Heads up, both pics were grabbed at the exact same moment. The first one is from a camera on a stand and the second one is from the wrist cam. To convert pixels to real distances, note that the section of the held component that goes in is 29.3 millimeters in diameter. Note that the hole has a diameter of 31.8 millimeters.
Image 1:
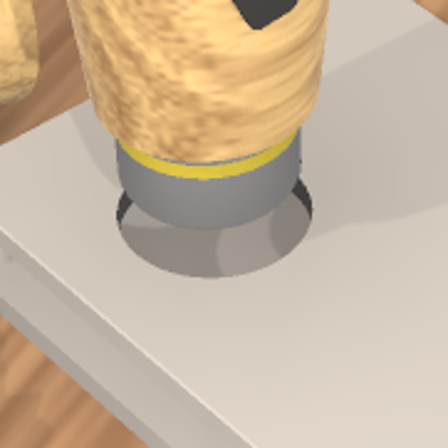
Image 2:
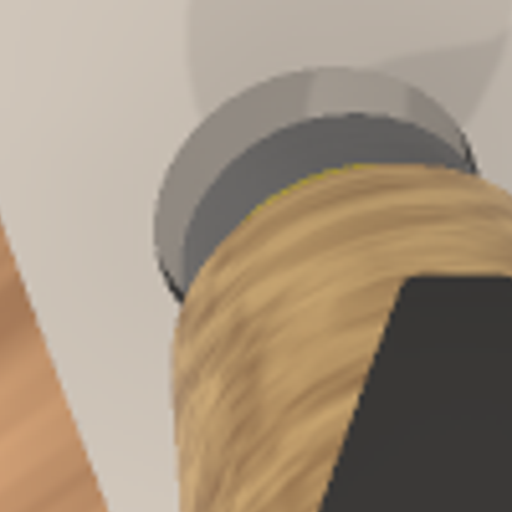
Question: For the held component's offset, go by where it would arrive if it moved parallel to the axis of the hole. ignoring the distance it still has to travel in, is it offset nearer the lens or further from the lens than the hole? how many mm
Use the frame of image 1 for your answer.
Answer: further from the lens, 0.9 mm
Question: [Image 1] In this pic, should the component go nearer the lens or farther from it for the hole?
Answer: Nearer
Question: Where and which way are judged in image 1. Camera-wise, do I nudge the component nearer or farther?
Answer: nearer
